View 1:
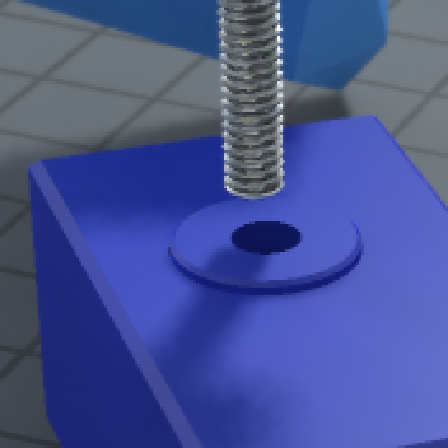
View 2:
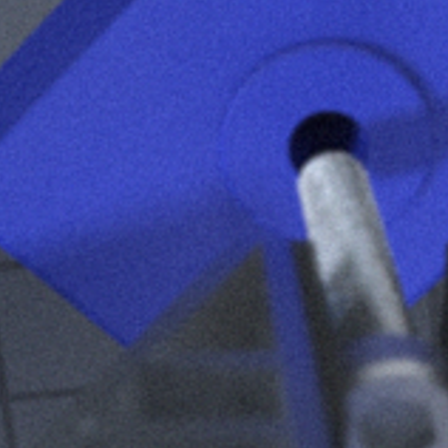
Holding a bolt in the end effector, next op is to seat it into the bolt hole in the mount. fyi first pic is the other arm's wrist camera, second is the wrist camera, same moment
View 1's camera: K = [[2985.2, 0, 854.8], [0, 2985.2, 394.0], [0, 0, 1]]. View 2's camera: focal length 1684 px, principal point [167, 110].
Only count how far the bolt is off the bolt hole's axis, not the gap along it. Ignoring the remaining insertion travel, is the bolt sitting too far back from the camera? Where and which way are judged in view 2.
Yes.
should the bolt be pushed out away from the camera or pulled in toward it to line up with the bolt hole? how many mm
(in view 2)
pulled in toward the camera, 1 mm
